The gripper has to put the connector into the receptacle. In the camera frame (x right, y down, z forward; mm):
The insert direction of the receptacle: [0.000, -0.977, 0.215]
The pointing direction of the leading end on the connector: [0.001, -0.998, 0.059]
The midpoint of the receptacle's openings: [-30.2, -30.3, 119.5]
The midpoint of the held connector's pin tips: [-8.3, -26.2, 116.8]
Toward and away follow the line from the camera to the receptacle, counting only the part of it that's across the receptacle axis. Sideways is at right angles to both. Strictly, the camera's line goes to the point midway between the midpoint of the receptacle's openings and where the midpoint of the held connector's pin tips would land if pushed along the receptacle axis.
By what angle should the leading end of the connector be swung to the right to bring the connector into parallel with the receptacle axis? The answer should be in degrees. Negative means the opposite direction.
1
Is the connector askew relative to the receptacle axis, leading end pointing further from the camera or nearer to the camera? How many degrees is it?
nearer, 9 deg
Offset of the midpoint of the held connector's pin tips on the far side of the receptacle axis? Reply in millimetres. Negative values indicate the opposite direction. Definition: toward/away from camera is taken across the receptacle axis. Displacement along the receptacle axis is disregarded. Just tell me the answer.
-5.5
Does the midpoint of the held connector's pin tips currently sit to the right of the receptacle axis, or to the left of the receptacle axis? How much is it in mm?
right, 21.3 mm
